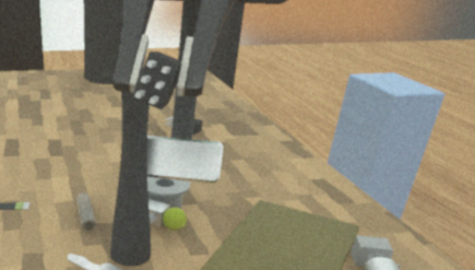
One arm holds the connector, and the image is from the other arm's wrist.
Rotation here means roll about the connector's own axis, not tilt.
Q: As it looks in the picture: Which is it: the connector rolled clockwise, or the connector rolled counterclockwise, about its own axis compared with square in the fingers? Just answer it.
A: clockwise

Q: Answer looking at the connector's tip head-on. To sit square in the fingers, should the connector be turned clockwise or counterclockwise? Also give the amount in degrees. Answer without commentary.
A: 18° counterclockwise

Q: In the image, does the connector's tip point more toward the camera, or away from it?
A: toward

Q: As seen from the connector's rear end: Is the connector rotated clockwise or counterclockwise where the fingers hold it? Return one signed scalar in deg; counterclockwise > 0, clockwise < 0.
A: 18
